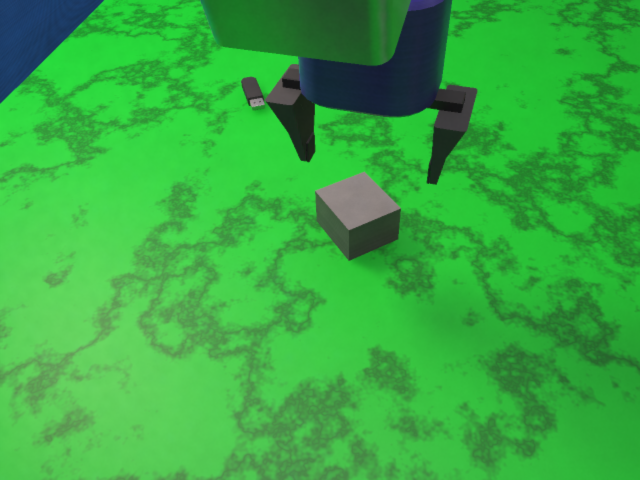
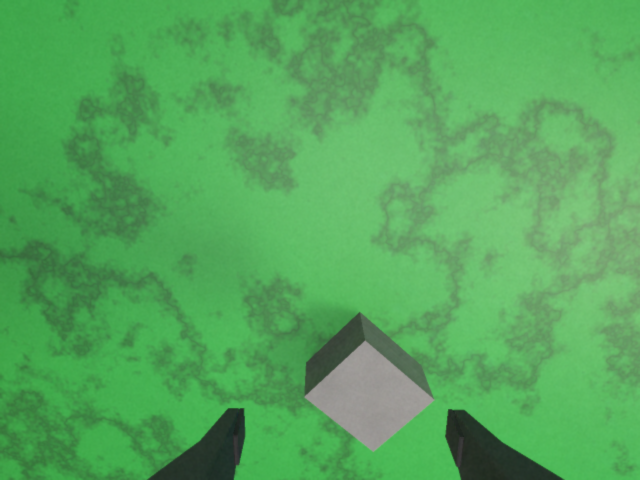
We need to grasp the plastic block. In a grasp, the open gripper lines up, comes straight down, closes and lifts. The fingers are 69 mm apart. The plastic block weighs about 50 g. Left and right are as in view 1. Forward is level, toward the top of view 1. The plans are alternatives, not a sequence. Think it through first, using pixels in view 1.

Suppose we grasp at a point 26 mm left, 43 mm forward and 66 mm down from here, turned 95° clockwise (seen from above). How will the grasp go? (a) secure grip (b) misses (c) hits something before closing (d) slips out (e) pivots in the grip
Open fingertips: (305, 235) and (344, 175)
Their height above the table: 17 mm
Way in: clear.
The fingers overlap it by 13 mm from their tips.
They meet a corner or a slope.
That's too steep for friction to hold.
Answer: d

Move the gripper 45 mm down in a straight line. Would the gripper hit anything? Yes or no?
Path of the gripper's tip: (368, 167) to (367, 223)
Height above the table: 83 mm to 38 mm
Nothing is in the way.
Answer: No

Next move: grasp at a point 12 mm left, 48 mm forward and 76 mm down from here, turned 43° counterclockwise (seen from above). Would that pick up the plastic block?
Open fingertips: (302, 223) and (387, 194)
Their height above the table: 7 mm
Way in: clear.
The fingers overlap it by 23 mm from their tips.
Width at the pads: 40 mm
Once gripped, the pads press on it head-on.
Weight: about 50 g
Center of mass: (356, 215), 19 mm horizontally from the middle of where it's gripped
The pads can hold that.
Answer: Yes.

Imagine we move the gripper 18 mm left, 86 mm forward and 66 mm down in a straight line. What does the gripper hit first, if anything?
Path of the gripper's tip: (368, 167) to (336, 166)
Height above the table: 83 mm to 17 mm
Nothing is in the way.
Answer: Nothing

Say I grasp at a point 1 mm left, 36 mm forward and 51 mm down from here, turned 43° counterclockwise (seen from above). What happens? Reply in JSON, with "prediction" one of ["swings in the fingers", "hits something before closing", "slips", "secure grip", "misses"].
Open fingertips: (317, 208) and (406, 178)
Their height above the table: 32 mm
Way in: clear.
Between the pads: nothing. They close 2 mm short of it.
Answer: {"prediction": "misses"}

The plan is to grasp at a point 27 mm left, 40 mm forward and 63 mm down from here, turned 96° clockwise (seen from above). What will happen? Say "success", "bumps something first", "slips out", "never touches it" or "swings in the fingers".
Open fingertips: (304, 234) and (343, 174)
Their height above the table: 20 mm
Way in: clear.
The fingers overlap it by 10 mm from their tips.
They meet a corner or a slope.
That's too steep for friction to hold.
Answer: slips out

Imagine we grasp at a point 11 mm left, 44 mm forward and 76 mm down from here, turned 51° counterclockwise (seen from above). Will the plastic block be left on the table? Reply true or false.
Open fingertips: (307, 231) and (385, 194)
Their height above the table: 7 mm
Way in: clear.
The fingers overlap it by 23 mm from their tips.
Width at the pads: 41 mm
Once gripped, the pads press on it head-on.
Weight: about 50 g
Center of mass: (356, 215), 13 mm horizontally from the middle of where it's gripped
The pads can hold that.
Answer: false

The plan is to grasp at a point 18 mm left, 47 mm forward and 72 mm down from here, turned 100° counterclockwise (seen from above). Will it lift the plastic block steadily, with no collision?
Open fingertips: (331, 239) and (344, 176)
Their height above the table: 11 mm
Way in: a finger hits the plastic block at (341, 221).
Answer: No.
